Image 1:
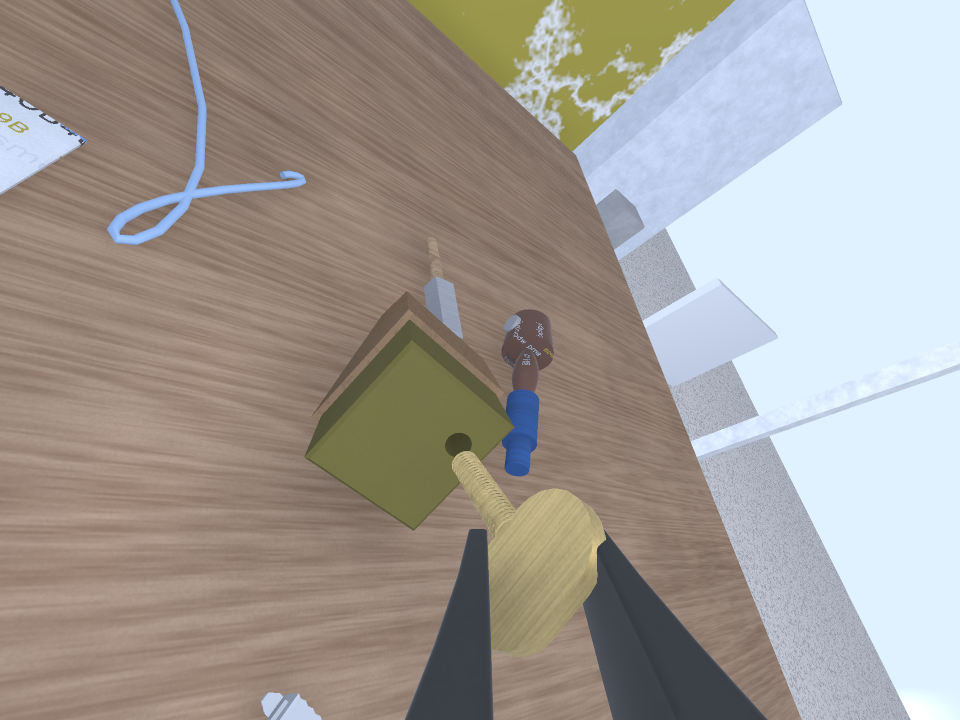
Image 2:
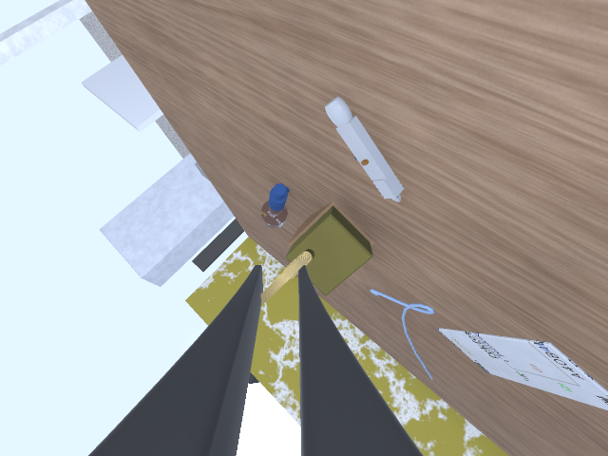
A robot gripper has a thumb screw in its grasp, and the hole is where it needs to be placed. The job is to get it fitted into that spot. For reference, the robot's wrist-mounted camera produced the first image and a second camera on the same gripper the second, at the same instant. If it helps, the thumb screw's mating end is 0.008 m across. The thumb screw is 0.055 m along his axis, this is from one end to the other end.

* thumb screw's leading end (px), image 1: (464, 462)
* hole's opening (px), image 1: (458, 445)
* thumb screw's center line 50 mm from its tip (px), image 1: (552, 594)
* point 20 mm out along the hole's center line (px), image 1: (467, 480)
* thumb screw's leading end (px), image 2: (306, 256)
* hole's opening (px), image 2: (309, 254)
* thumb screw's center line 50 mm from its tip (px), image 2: (275, 286)
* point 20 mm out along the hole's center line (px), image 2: (305, 265)
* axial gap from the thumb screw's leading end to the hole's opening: 8.1 mm
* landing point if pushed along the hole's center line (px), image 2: (308, 252)
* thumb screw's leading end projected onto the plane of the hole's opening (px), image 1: (460, 449)
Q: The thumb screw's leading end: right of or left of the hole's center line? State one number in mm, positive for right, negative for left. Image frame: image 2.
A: -1.1
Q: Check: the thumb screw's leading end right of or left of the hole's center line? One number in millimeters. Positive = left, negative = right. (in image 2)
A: 1.1
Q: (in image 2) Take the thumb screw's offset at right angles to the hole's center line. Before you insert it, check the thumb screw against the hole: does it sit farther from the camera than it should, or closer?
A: Closer
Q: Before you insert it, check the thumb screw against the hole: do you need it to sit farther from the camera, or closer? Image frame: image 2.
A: Farther
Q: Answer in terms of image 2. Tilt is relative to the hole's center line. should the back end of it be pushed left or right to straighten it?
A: right
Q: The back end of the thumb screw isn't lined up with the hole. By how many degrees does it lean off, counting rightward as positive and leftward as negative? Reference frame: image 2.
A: -12°
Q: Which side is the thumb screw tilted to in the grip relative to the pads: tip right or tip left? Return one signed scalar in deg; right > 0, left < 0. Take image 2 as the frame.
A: 21
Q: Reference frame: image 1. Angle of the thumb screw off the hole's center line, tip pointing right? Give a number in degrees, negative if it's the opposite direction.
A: -11
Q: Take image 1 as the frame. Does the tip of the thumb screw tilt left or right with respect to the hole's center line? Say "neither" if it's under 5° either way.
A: left
